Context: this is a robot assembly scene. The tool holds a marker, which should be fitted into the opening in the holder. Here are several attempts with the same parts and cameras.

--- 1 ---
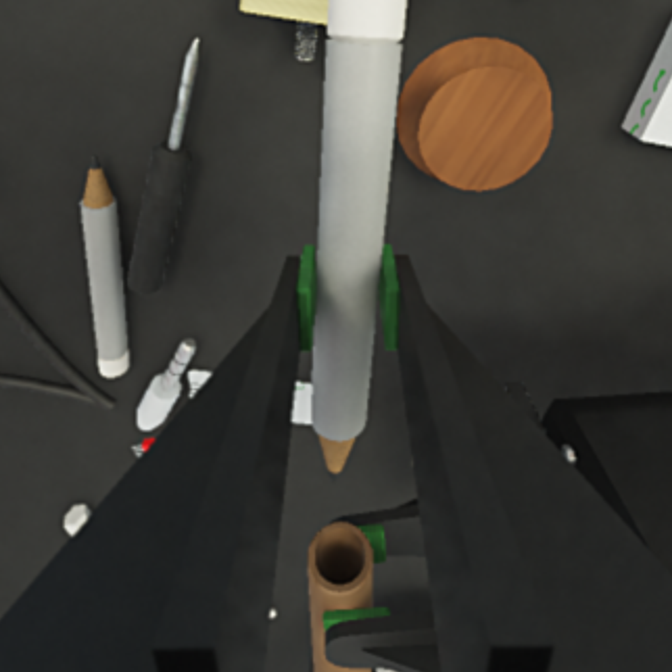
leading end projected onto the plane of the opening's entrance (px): (335,549)

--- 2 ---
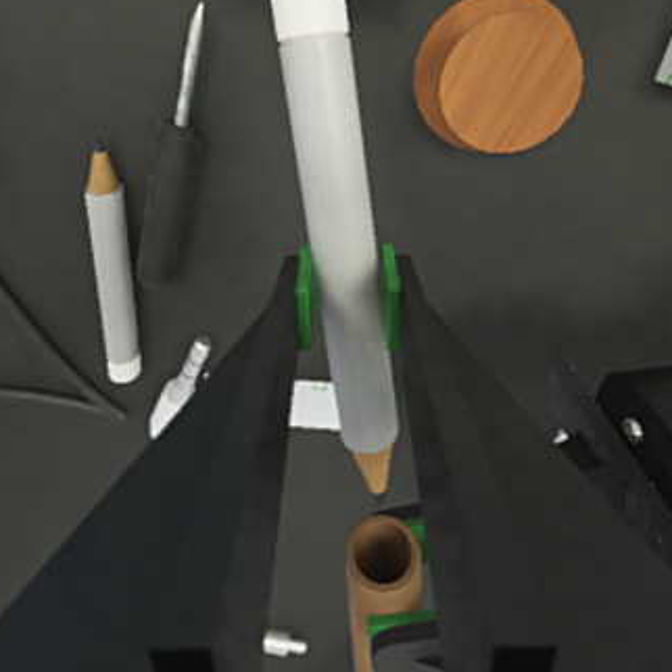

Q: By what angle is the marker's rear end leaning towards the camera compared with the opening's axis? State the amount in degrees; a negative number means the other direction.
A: -4
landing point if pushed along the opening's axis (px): (381,532)

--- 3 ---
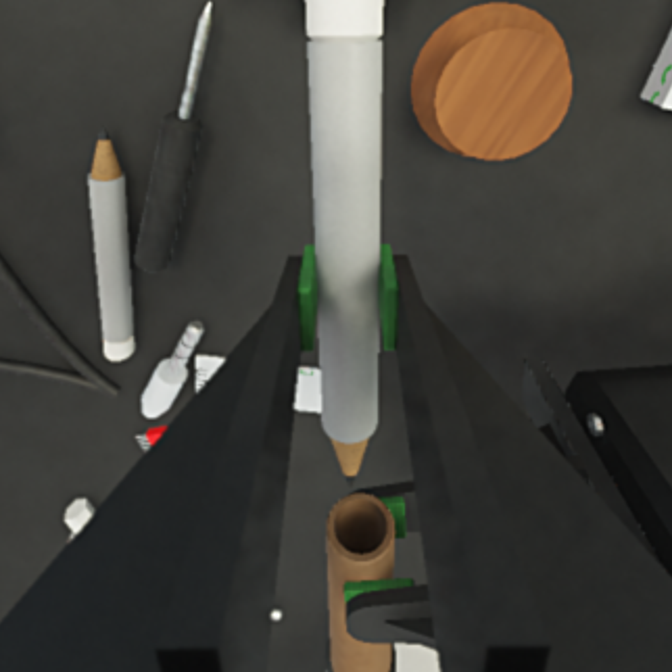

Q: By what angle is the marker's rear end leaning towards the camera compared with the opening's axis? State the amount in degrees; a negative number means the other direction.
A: 0
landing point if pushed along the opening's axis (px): (350,520)

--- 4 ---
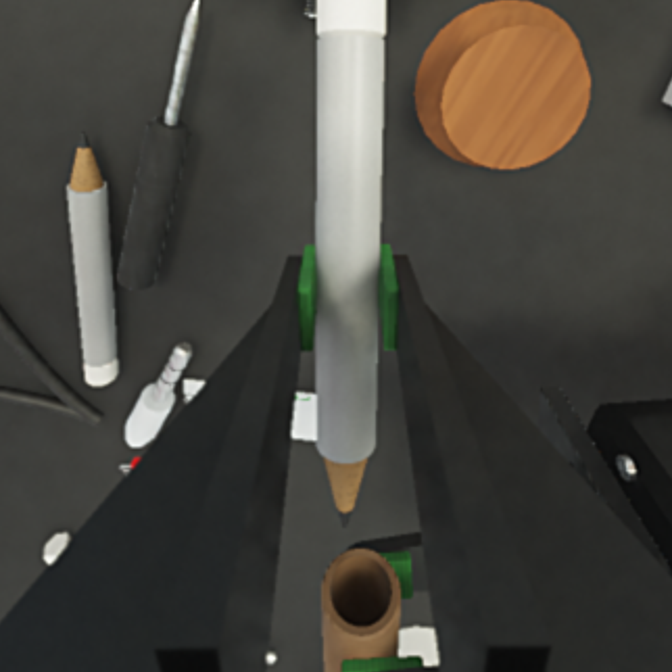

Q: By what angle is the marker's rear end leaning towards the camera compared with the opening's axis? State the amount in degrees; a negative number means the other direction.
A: -9
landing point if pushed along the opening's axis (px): (345,560)

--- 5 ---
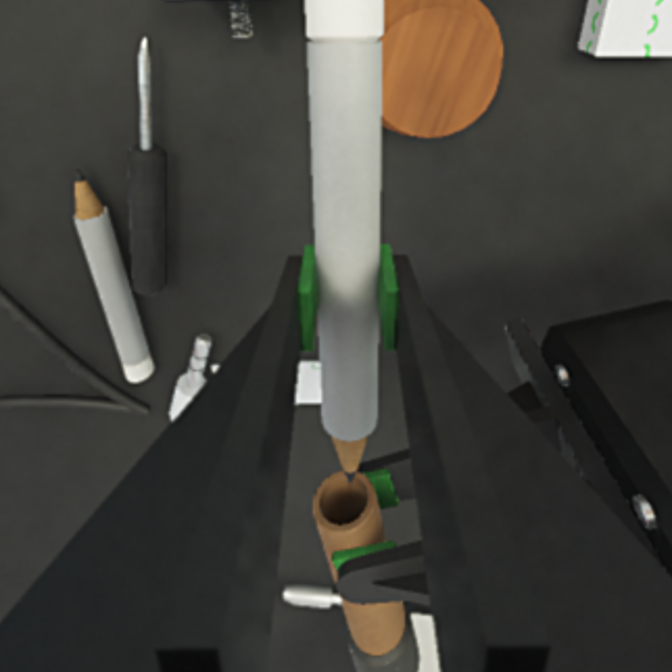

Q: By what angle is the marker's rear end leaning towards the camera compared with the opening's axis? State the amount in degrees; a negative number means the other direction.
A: 3
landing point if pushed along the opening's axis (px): (360,518)

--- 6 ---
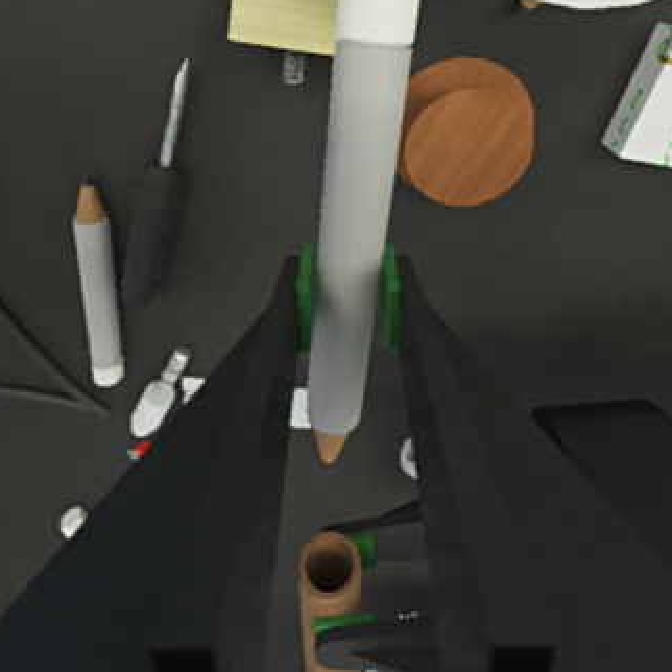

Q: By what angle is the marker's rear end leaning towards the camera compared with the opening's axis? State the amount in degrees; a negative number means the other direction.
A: 2
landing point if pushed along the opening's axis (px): (330,556)

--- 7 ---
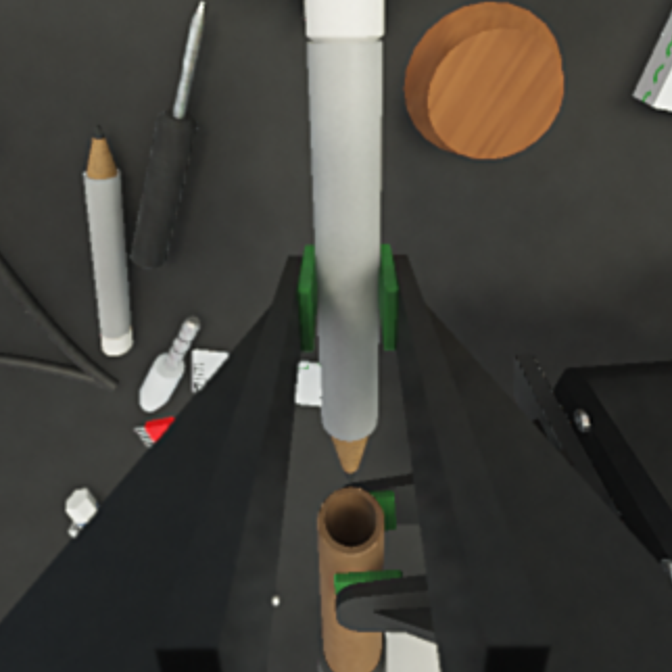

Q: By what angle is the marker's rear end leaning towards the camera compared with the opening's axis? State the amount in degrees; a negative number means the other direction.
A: 0
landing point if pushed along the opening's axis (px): (350,518)

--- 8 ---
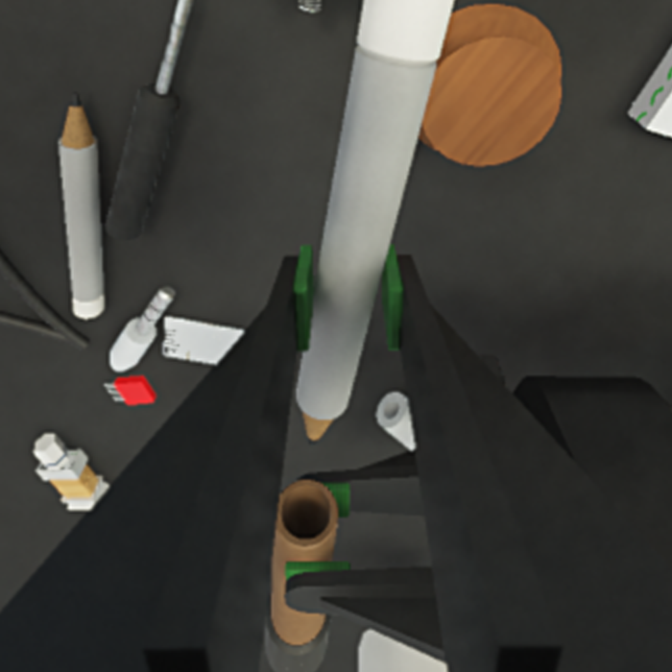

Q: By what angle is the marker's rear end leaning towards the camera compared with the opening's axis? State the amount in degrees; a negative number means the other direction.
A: 4
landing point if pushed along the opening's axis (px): (308,485)
